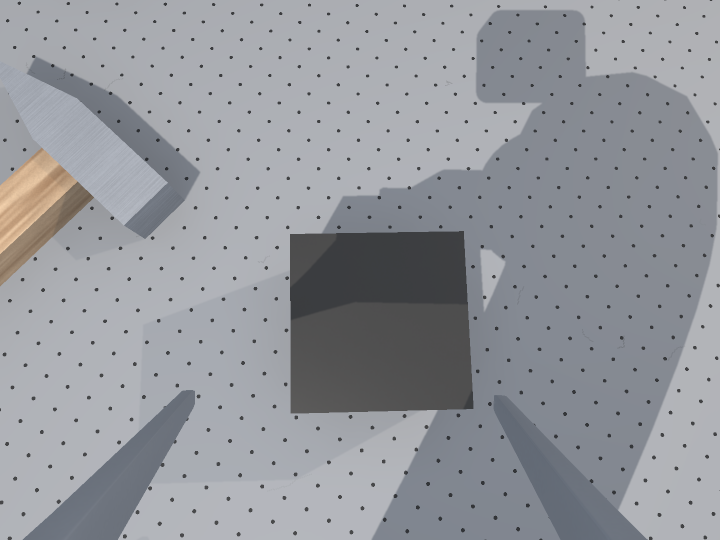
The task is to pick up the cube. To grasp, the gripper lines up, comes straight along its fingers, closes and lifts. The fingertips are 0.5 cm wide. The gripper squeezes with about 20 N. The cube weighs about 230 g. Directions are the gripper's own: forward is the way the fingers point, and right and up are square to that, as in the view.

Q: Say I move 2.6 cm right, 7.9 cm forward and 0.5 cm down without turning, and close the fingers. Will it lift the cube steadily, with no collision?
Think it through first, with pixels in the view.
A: Open fingertips: (312, 332) and (506, 336)
Their height above the table: 3.5 cm
Way in: a finger hits the cube at (305, 363).
Answer: No.

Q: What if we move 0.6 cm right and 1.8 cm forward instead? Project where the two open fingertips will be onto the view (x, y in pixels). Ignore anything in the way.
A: (233, 372) and (499, 376)

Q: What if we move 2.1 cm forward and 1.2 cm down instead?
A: (215, 407) and (473, 411)
